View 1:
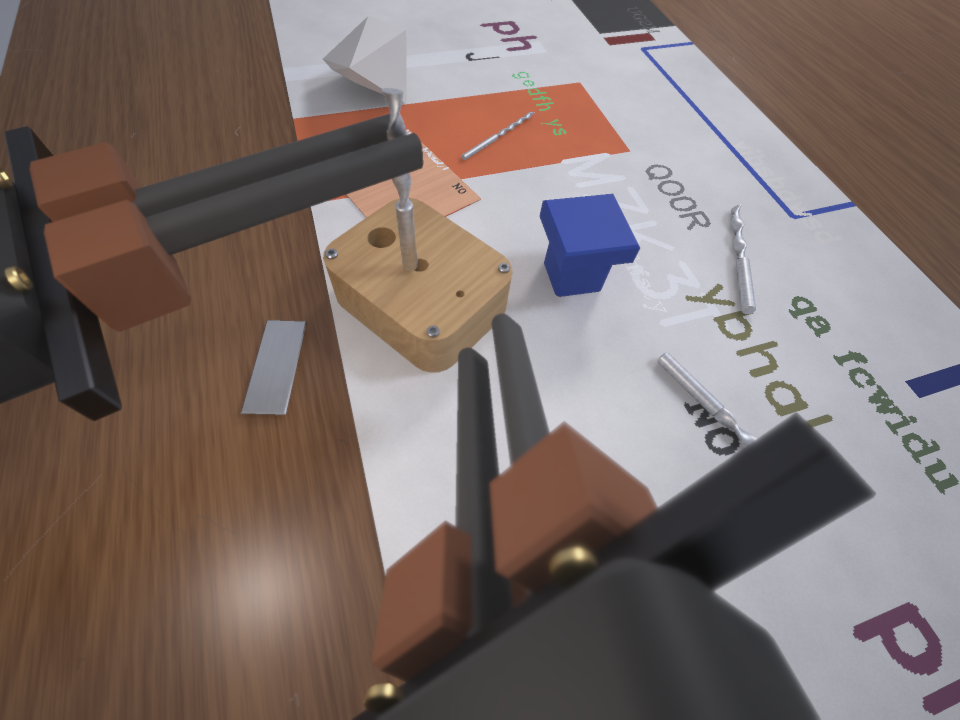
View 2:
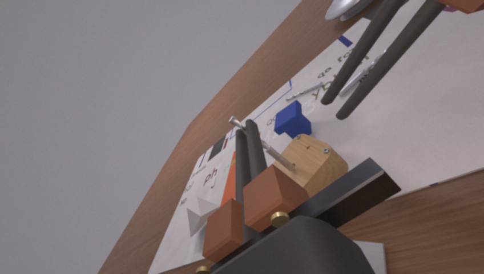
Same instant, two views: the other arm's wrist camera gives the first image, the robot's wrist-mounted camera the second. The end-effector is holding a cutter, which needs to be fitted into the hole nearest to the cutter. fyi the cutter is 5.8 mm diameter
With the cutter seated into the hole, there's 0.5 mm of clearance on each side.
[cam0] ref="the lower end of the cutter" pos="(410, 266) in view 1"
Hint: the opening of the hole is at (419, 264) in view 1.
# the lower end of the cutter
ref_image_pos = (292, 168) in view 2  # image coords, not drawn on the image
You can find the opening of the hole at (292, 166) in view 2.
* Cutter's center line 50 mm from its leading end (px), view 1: (398, 150)
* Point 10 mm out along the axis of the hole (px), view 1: (418, 246)
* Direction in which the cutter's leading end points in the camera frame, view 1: [-0.06, 0.51, 0.86]
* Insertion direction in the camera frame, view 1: [-0.06, 0.51, 0.86]
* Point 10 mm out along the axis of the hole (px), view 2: (284, 160)
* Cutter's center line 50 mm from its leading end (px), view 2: (248, 133)
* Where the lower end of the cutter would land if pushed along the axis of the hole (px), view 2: (293, 169)
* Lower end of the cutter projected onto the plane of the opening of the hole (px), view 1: (410, 268)
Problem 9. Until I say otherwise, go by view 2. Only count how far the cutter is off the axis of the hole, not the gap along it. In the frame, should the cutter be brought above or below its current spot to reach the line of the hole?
Above
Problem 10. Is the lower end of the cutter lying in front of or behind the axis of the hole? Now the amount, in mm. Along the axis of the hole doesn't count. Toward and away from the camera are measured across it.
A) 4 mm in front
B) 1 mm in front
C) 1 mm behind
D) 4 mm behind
A
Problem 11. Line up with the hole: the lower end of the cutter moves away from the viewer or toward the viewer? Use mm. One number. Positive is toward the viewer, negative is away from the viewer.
-4
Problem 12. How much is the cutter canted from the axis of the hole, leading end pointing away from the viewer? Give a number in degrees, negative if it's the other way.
0
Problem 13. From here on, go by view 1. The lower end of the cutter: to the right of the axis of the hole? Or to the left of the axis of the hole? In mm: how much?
Left, 4 mm
